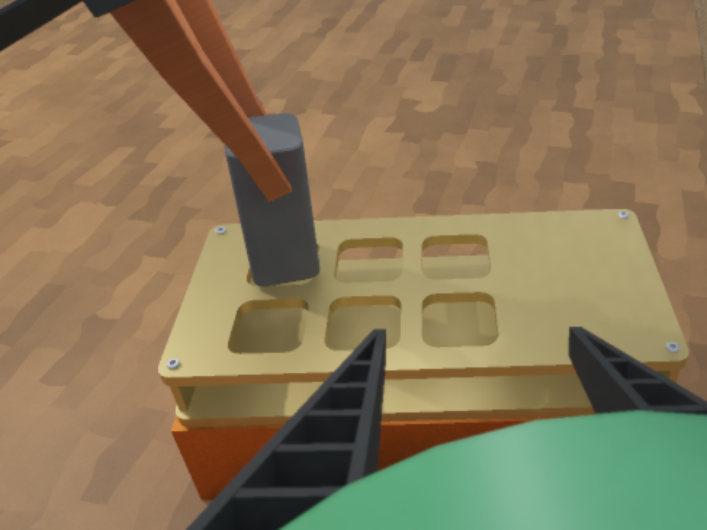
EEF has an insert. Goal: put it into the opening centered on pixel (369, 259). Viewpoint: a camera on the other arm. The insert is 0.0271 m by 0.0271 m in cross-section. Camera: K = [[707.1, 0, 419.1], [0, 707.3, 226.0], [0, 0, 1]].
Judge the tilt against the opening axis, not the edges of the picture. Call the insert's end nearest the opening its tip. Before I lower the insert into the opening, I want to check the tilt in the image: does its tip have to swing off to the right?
Yes
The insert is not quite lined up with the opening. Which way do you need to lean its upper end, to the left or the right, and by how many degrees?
To the left, 2.0°
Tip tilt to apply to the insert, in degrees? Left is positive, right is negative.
-2.0°
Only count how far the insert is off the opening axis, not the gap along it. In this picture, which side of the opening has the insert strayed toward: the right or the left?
It has strayed toward the left.
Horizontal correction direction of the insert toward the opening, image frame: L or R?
R
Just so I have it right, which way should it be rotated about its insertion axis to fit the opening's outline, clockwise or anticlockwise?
Clockwise
